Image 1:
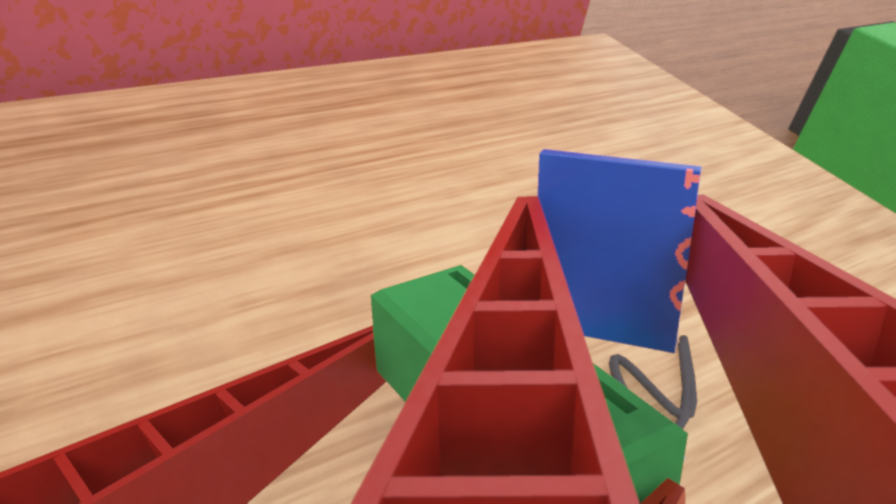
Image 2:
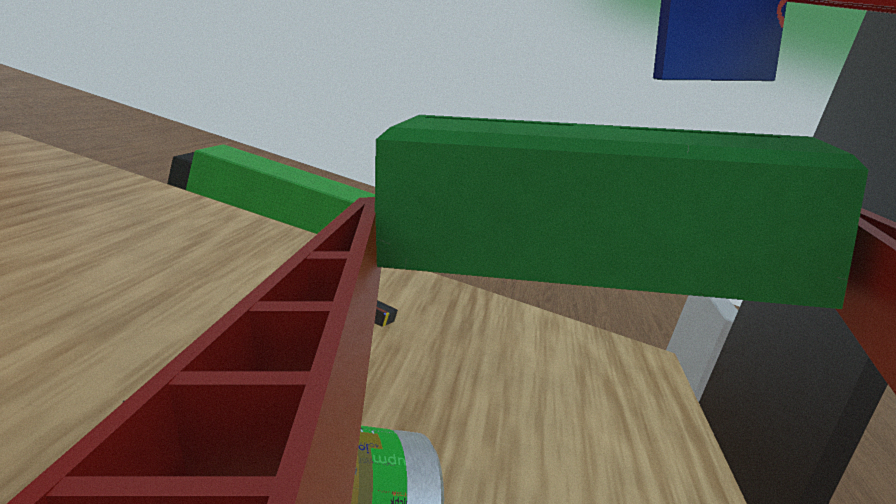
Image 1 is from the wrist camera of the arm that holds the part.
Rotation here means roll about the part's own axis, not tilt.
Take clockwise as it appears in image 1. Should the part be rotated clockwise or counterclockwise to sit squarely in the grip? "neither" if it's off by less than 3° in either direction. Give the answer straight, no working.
counterclockwise
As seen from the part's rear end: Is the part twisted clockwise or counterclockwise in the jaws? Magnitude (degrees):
21.0° clockwise
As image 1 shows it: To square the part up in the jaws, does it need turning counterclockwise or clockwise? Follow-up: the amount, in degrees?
21.0° counterclockwise
